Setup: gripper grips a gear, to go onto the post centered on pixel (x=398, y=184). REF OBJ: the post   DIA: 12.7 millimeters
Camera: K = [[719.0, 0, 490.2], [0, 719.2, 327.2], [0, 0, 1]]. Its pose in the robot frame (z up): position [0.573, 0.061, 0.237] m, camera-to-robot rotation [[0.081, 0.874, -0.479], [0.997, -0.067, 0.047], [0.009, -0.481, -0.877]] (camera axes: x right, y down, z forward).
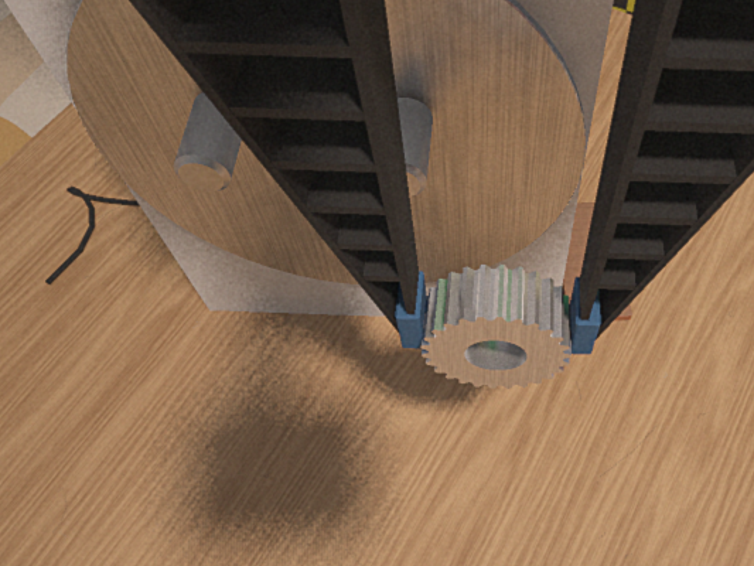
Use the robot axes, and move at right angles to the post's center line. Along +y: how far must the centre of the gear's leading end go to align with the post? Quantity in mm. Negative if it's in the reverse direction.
-24
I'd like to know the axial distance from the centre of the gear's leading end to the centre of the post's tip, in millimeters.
27 mm
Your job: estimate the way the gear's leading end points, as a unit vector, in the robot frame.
[-0.99, 0.13, -0.03]
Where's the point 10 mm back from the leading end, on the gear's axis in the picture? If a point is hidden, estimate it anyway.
(496, 345)
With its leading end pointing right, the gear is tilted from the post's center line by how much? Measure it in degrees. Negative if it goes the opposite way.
0.8
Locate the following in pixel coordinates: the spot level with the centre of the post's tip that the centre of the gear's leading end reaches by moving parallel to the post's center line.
(501, 210)
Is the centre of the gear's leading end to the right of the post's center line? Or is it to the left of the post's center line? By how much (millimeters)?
right, 25 mm
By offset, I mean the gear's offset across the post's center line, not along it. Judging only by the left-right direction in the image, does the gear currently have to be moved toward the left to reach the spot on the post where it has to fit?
Yes
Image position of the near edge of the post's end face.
(398, 170)
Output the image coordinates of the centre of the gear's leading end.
(498, 306)
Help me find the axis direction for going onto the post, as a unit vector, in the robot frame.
[-0.99, 0.12, 0.00]
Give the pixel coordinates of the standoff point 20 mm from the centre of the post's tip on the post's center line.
(389, 256)
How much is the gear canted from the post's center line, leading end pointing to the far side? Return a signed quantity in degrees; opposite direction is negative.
1.9
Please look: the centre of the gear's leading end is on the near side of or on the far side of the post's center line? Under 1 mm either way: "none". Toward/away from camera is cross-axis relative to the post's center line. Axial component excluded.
far side
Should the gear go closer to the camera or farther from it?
Closer
